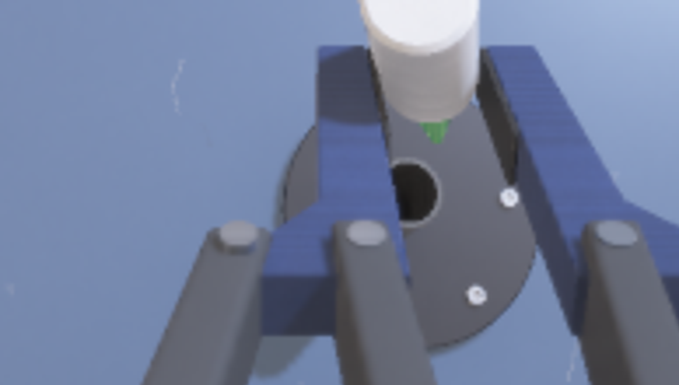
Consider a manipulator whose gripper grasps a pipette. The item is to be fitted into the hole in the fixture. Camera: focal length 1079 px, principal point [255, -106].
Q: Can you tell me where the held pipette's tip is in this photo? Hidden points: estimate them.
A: [436, 138]
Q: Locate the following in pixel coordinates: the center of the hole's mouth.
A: [408, 192]
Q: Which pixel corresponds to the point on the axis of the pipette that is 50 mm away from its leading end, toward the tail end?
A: [426, 58]
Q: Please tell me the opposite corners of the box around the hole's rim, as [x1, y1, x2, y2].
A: [379, 162, 437, 222]
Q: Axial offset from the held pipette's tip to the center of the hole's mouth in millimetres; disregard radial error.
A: Can't tell exactly when looking along the axis: roughly 9 to 35 mm. A look from the side would help.
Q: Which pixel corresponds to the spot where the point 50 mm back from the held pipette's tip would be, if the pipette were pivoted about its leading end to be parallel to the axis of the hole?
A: [488, 85]
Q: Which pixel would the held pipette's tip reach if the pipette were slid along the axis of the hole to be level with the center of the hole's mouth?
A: [419, 155]
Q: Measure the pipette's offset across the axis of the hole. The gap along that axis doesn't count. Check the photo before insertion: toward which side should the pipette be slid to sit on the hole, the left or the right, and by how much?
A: The left, 2.9 mm
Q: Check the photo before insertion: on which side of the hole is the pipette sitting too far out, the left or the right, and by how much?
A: The right, 2.9 mm
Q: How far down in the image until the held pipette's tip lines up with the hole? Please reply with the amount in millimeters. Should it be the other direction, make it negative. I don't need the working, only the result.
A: 8.0
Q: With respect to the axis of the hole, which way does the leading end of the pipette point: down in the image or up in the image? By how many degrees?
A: down, 5°
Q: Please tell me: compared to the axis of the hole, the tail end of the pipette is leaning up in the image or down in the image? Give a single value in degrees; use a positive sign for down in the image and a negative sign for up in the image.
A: -5
